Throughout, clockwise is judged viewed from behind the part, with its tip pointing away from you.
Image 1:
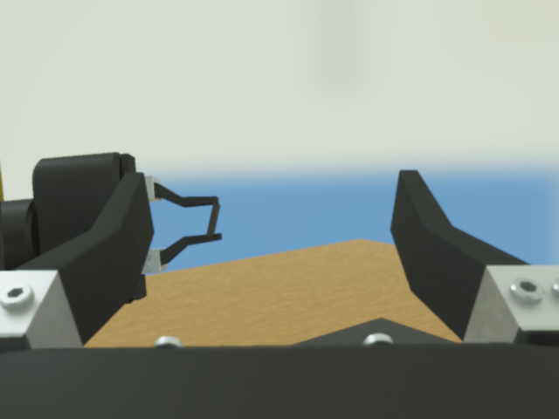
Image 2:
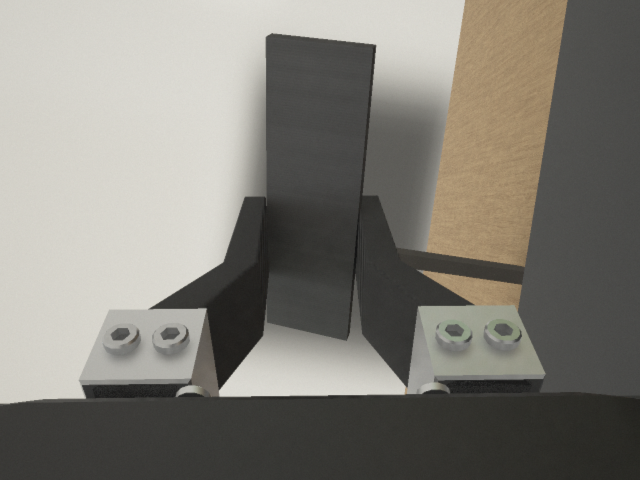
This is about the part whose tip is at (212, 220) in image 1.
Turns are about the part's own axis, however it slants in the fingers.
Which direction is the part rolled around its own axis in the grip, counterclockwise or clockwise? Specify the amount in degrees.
Counterclockwise, 17 deg

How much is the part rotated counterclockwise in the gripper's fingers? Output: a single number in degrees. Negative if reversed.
17
